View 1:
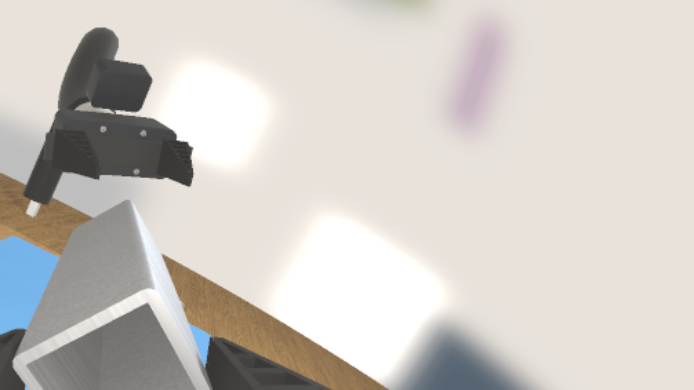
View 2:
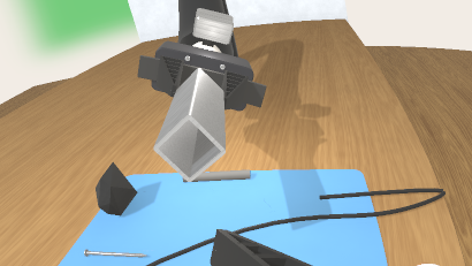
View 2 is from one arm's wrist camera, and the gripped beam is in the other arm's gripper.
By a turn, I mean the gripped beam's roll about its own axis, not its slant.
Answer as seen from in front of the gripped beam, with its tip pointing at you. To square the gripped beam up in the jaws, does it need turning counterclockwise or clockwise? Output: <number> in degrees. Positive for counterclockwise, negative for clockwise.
31.7
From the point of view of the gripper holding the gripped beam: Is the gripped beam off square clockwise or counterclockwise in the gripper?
Counterclockwise
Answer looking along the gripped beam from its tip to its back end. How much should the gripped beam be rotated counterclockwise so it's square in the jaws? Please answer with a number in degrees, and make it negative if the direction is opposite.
31.7
